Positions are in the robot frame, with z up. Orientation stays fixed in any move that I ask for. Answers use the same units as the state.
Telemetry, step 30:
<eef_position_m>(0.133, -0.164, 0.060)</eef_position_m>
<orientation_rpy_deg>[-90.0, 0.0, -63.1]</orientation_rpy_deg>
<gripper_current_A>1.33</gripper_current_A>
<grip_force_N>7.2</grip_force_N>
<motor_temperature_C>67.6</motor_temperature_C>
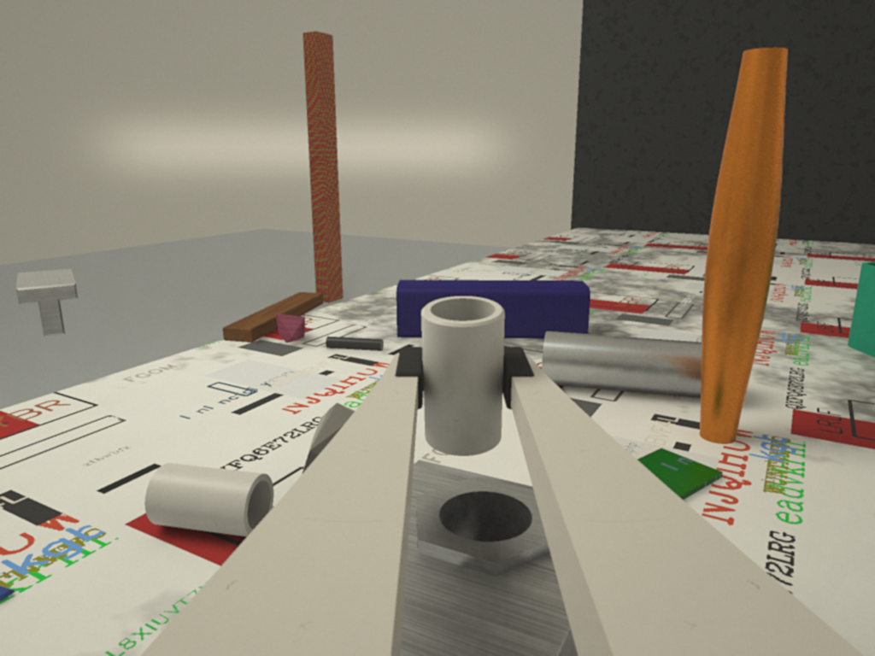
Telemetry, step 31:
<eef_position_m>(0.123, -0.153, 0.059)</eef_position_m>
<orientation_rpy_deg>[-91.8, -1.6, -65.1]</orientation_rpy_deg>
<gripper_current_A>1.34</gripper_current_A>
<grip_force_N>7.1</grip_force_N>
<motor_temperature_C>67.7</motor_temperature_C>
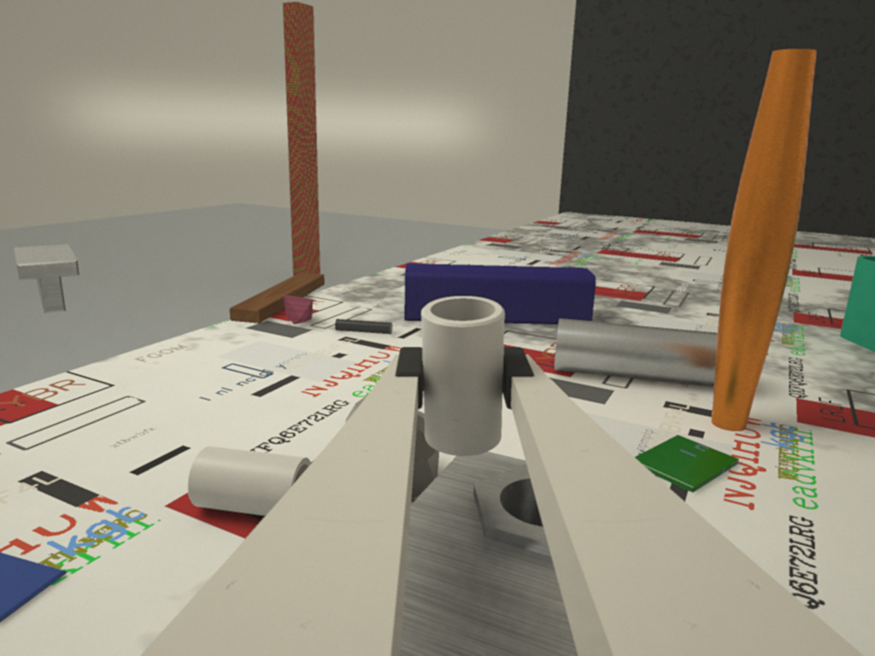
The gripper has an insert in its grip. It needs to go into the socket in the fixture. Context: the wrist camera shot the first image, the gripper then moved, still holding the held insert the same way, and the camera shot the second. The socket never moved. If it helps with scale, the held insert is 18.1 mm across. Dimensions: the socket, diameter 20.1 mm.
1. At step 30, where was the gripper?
(0.133, -0.164, 0.060)
